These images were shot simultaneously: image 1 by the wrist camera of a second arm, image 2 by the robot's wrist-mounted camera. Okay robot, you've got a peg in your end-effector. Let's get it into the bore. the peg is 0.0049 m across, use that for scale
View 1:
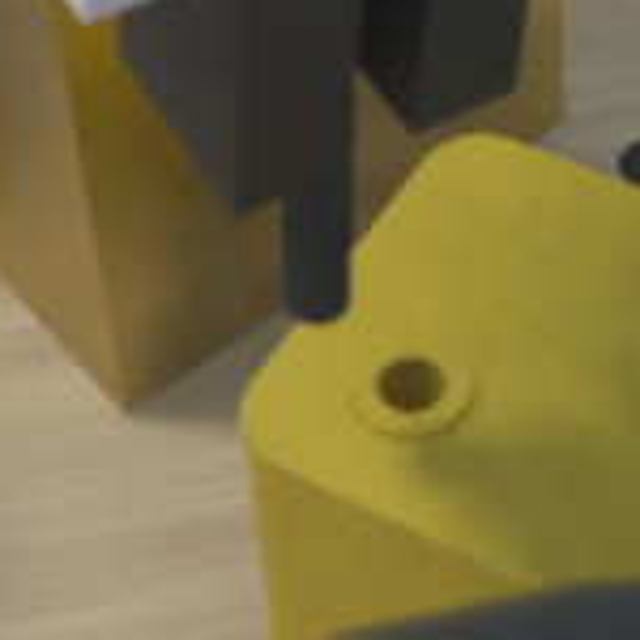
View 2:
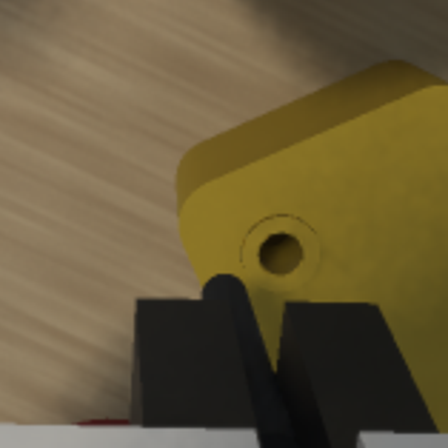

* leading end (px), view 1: x=317, y=298
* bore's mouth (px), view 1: x=411, y=382
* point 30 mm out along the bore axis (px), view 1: x=388, y=85
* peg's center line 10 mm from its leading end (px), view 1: x=317, y=198
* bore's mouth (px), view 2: x=280, y=254
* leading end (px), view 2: x=223, y=294
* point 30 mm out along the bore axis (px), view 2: x=312, y=338
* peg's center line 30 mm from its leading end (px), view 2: x=260, y=423
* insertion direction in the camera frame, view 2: [0.05, -0.37, 0.93]
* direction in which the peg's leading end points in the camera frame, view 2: [0.00, -0.43, 0.90]
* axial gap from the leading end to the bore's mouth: 14.7 mm
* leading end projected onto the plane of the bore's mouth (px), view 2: x=217, y=258
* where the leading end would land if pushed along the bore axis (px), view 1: x=332, y=437
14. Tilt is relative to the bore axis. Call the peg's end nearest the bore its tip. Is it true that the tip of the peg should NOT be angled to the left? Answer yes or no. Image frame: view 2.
yes
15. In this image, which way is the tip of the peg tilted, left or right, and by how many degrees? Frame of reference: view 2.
Left, 2 degrees
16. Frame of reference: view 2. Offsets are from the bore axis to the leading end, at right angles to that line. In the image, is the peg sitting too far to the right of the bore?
No
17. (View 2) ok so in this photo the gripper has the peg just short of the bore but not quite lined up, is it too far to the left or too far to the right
too far to the left
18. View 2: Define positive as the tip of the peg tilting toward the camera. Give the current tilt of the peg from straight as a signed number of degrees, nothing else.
4
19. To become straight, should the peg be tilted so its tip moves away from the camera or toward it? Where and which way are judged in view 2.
It should be tilted so its tip moves away from the camera.
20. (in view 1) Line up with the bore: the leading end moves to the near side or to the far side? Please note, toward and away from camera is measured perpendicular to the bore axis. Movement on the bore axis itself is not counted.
far side
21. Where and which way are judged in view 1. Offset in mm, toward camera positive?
4.2 mm
